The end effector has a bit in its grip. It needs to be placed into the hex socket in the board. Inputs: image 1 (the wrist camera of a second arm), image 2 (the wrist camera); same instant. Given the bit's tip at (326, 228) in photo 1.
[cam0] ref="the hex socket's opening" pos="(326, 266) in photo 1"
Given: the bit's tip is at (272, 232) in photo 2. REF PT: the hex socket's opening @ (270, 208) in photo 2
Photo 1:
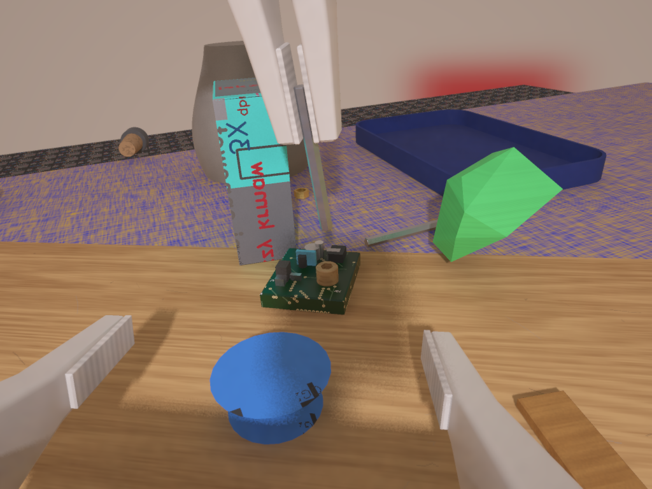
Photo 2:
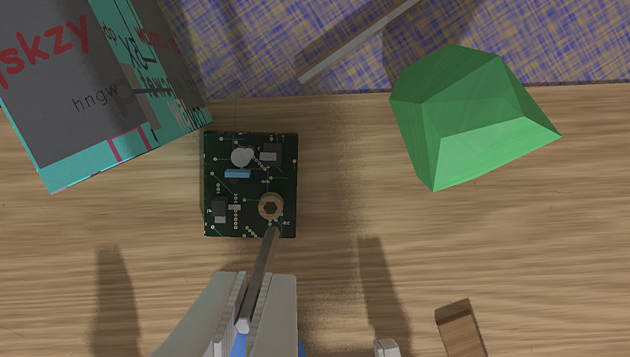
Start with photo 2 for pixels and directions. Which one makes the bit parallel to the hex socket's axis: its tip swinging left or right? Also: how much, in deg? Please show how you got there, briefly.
Tip at (272, 232)
50 mm back along its center line: (250, 304)
If it were straight, that would be at (265, 285)
The difference has a component of 15.1 px left
At about 3.68 px/mm, that's 15.1 / 3.68 = 4.1 mm
Its back end leans asin(4.1 / 50) = 5° that way, so its tip points right
=> Left, 5°

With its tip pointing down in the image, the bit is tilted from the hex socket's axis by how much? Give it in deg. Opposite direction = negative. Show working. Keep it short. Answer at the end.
Tip at (272, 232)
50 mm back along its center line: (250, 304)
If it were straight, that would be at (265, 285)
The difference has a component of 20.1 px down in the image
At about 3.45 px/mm, that's 20.1 / 3.45 = 5.8 mm
Its back end leans asin(5.8 / 50) = 7° that way, so its tip points up in the image
=> -7

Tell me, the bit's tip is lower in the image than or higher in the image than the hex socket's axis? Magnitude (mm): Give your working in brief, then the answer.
Tip at (272, 232), hex socket at (270, 208)
Gap along the axis ≈ 21.2 mm
Pushed straight in, it lands at (275, 217)
Its miss has a component of 9.2 px down in the image
Scale that way ≈ 2.38 px/mm
Offset = 9.2 / 2.38 = 3.9 mm
=> Lower, 3.9 mm
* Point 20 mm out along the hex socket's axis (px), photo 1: (324, 227)
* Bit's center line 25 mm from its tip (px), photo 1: (317, 175)
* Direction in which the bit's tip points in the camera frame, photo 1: [0.15, 0.83, 0.54]
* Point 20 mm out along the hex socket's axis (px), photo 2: (267, 221)
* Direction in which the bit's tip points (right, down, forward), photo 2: [0.04, -0.30, 0.95]
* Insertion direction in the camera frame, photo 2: [-0.04, -0.19, 0.98]
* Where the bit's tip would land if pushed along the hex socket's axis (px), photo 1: (329, 270)

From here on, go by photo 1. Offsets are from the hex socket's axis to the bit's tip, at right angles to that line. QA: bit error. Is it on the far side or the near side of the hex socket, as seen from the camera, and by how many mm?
Near side, 4.2 mm

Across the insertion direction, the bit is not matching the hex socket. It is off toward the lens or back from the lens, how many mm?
Toward the lens, 4.2 mm.

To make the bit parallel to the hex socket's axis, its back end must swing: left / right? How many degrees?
Right, 6°

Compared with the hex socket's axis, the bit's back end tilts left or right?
Left

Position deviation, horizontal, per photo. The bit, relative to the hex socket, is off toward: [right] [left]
Right
